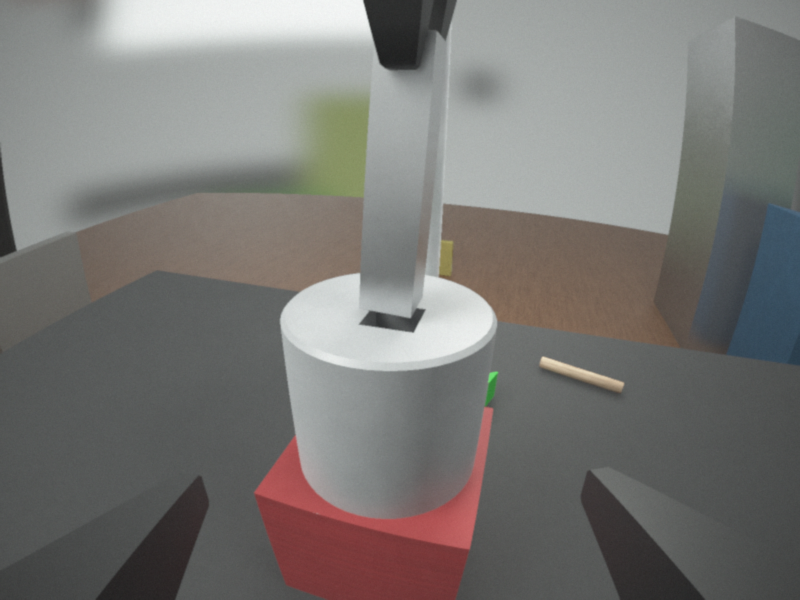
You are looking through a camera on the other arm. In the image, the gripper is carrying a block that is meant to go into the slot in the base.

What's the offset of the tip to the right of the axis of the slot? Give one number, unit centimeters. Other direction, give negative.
-0.1

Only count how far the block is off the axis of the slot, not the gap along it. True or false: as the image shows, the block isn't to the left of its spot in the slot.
False

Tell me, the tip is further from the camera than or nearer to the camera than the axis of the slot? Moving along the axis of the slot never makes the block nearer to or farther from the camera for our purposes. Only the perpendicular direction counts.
Further

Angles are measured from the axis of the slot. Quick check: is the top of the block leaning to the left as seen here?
No.

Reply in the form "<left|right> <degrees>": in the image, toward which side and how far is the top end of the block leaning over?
right 3

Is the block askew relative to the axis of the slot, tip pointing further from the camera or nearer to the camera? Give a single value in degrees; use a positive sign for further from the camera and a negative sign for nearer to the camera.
1

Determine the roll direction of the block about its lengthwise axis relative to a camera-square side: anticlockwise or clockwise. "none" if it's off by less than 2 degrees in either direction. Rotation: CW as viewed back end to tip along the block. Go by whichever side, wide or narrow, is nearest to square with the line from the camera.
Clockwise
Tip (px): (391, 303)
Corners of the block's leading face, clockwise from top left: (375, 289), (422, 298), (410, 318), (358, 308)
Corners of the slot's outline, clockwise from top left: (376, 302), (426, 309), (413, 333), (358, 324)
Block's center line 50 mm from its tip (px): (403, 152)
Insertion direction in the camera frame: [-0.02, 0.91, 0.41]
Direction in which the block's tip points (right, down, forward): [-0.07, 0.90, 0.42]
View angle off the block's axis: 65 degrees
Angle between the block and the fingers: 3 degrees
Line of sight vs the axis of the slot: 64 degrees
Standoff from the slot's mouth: 0.3 cm
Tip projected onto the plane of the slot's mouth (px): (391, 310)
